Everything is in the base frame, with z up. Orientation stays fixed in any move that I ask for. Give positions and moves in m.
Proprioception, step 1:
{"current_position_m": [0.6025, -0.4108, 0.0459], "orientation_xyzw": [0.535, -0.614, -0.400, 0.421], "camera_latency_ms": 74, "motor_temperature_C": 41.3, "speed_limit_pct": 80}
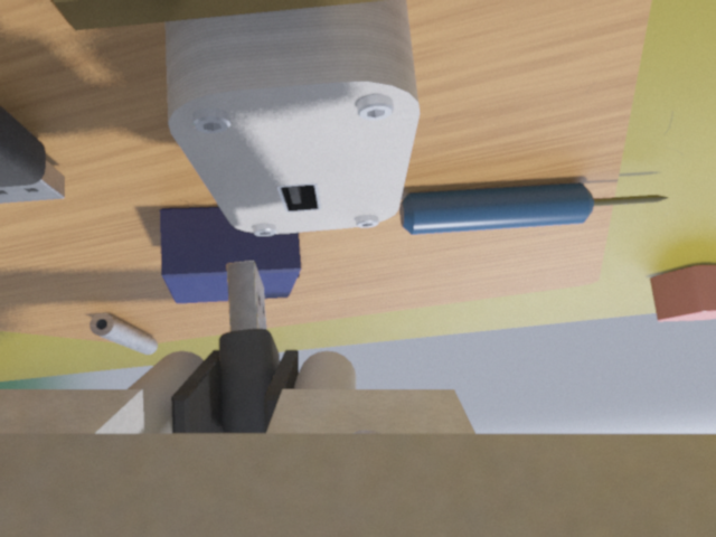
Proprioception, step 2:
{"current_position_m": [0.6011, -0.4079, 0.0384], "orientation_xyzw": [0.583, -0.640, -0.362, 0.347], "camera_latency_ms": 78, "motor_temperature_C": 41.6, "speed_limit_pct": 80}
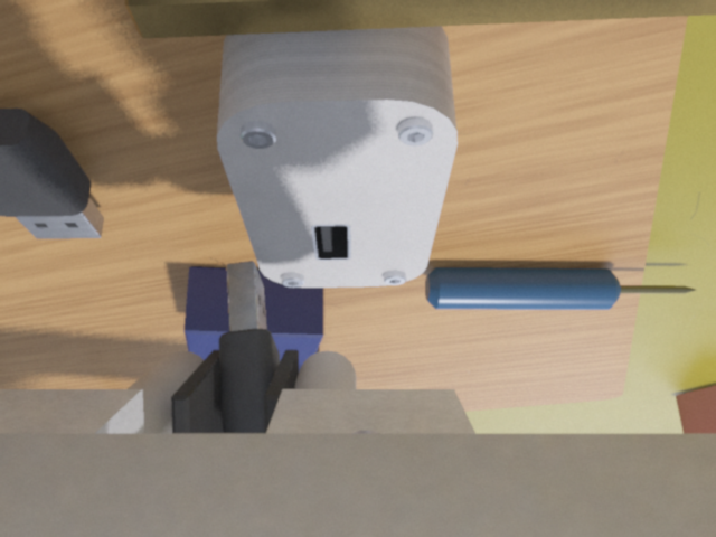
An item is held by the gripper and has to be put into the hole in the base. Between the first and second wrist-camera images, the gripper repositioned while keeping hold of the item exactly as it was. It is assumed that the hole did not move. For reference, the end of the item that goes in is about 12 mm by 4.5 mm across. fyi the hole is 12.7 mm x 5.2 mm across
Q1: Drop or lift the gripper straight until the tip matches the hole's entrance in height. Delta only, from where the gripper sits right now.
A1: [0.0000, 0.0000, -0.0028]
